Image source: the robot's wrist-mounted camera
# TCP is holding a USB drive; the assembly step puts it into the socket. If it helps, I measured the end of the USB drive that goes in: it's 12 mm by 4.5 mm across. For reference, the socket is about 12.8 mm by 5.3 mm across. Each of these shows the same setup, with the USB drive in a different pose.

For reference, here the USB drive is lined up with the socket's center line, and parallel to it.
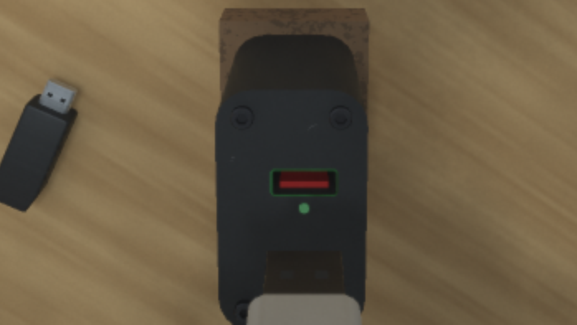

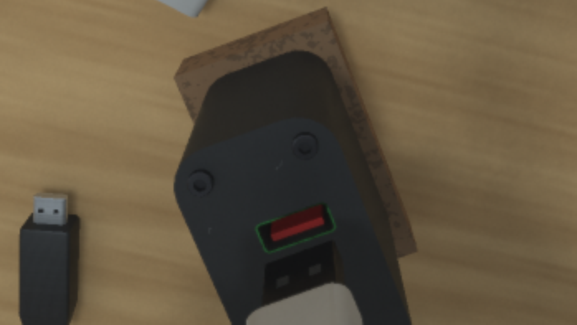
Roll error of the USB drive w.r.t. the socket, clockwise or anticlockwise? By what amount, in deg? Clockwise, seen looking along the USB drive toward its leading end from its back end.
1.0 deg anticlockwise
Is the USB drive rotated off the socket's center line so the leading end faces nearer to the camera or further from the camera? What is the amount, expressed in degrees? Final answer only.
0.0 deg
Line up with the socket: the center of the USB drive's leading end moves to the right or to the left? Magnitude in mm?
1 mm left
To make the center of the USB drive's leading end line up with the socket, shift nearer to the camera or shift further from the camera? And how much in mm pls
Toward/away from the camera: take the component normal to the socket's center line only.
1 mm nearer

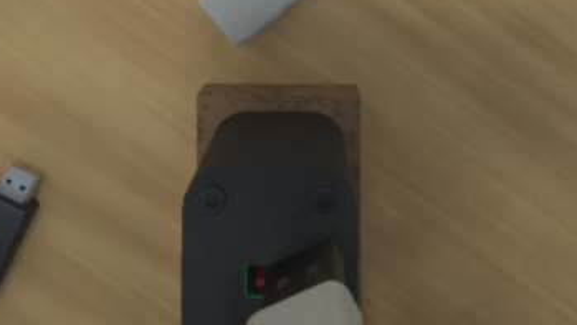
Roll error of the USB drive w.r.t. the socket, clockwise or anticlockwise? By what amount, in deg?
26.4 deg anticlockwise
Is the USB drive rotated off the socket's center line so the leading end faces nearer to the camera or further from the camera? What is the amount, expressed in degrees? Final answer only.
9.3 deg nearer
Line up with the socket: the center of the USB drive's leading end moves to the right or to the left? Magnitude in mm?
3 mm left
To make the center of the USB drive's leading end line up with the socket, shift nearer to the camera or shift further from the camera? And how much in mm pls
6 mm further

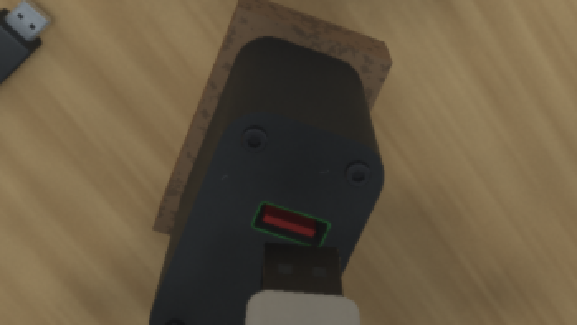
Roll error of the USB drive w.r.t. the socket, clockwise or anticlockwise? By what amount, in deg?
14.5 deg anticlockwise
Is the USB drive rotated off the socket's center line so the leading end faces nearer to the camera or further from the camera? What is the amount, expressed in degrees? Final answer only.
0.0 deg
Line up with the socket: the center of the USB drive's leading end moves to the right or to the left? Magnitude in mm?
1 mm left
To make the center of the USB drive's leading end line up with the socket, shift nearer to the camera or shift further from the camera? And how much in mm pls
2 mm further

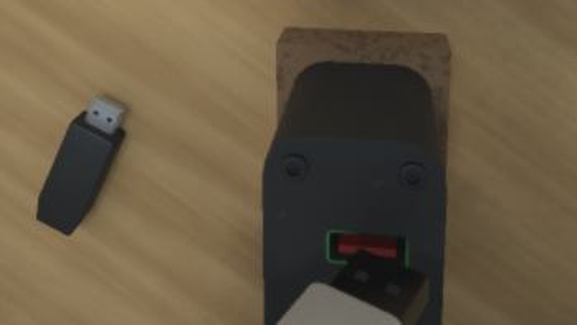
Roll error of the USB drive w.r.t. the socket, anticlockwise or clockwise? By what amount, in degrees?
0.0 deg
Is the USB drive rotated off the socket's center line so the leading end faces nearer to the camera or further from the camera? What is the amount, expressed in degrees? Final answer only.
1.0 deg nearer
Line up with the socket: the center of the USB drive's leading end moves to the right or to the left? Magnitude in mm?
4 mm left
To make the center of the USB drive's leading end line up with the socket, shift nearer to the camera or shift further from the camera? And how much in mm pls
0 mm
